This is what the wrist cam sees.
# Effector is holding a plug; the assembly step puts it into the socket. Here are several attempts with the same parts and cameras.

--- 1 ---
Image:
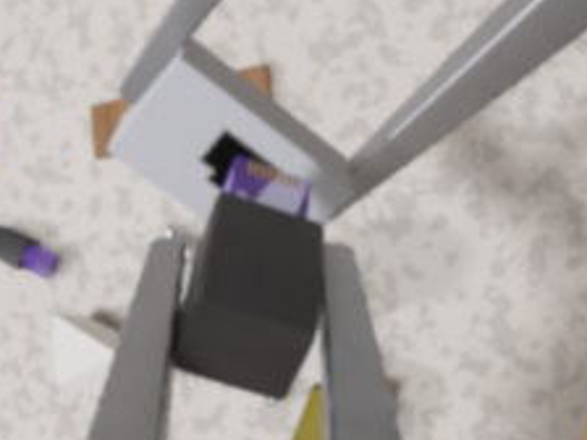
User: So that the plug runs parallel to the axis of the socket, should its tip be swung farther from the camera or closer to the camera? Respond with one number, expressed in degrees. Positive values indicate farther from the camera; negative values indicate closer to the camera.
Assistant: 8

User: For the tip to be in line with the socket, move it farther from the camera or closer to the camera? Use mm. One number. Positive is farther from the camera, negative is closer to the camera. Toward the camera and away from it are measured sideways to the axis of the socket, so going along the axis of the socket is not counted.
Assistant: 6

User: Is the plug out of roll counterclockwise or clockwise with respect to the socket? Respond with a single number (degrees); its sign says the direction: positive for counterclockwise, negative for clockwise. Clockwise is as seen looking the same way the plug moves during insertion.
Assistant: 20

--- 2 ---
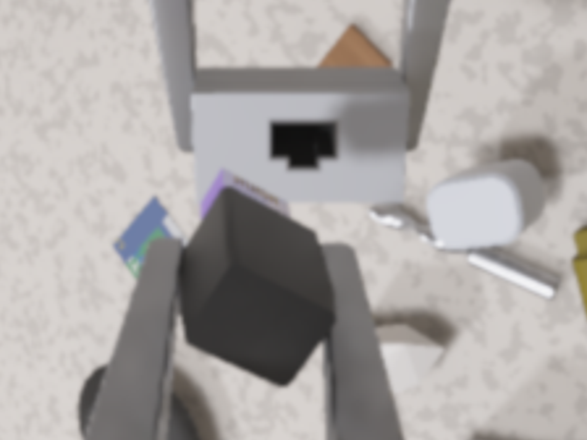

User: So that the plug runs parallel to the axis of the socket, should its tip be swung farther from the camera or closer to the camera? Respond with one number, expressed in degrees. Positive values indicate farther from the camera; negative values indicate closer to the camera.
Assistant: -2

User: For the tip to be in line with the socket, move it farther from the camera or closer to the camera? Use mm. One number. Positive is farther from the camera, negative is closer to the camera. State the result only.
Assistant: 1

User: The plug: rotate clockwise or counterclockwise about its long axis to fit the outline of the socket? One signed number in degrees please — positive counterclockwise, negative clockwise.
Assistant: 31

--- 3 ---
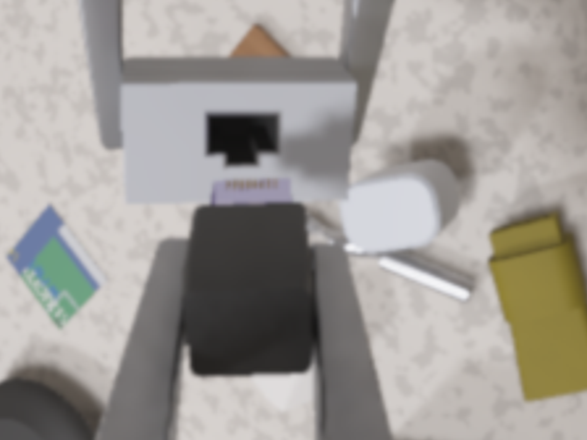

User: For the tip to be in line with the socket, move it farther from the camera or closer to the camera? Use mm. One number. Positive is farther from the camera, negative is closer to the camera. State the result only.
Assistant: -4

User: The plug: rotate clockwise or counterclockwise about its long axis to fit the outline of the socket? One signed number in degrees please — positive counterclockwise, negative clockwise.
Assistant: -5

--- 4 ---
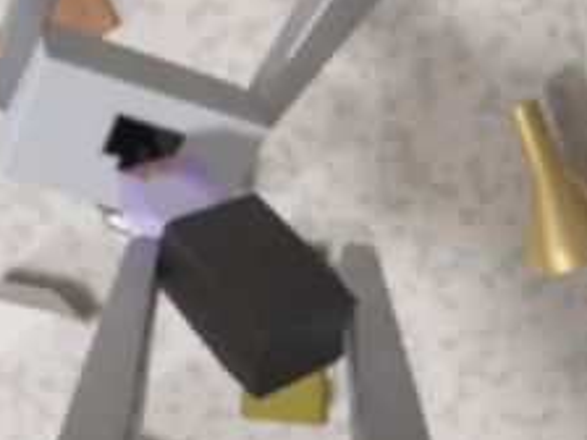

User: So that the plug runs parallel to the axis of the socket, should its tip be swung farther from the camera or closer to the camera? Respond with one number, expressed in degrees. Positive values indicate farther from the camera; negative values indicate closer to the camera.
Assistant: 13

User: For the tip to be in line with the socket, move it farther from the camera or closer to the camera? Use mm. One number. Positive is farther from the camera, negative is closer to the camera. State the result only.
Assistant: 2

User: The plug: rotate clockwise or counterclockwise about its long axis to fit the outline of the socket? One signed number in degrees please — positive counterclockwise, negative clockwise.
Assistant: -24

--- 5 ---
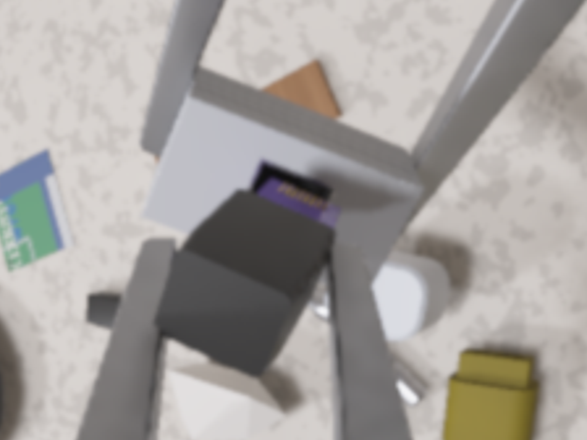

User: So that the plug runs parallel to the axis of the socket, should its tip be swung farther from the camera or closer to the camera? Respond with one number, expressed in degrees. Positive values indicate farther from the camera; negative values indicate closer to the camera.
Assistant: -7

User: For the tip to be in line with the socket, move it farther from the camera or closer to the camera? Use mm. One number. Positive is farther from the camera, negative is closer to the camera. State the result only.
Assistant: -1

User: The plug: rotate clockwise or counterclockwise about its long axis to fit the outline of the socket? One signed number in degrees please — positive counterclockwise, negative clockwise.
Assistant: -4

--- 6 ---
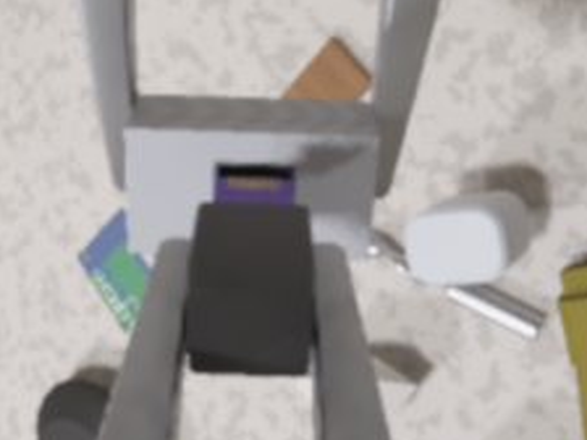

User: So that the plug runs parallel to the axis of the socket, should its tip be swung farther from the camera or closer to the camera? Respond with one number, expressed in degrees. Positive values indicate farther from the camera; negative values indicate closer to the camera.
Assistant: 0

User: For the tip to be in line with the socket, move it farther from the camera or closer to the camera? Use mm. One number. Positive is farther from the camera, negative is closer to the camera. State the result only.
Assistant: 0

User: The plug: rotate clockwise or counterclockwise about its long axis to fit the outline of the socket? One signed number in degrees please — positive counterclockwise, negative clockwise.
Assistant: 0

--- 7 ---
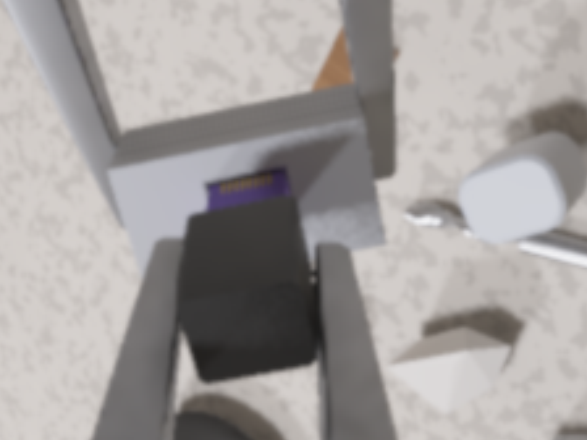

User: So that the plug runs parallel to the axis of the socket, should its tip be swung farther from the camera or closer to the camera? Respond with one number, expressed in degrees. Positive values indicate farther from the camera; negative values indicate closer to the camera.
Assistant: 0

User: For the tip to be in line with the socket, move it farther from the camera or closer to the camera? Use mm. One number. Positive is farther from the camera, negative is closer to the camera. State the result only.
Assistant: 0

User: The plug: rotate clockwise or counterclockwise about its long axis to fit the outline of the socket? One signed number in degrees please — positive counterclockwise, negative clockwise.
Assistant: 0

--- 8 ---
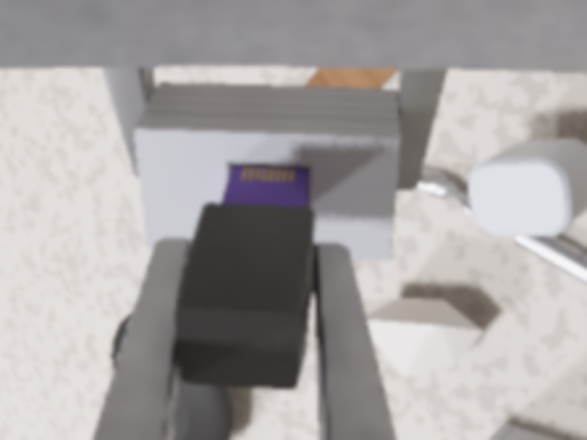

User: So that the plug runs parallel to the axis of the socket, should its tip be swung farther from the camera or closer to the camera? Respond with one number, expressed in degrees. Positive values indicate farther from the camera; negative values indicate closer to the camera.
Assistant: 0

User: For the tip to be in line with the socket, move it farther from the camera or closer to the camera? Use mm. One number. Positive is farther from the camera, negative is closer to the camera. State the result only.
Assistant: 0

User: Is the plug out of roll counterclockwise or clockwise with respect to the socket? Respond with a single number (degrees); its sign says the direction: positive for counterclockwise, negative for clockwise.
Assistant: 0
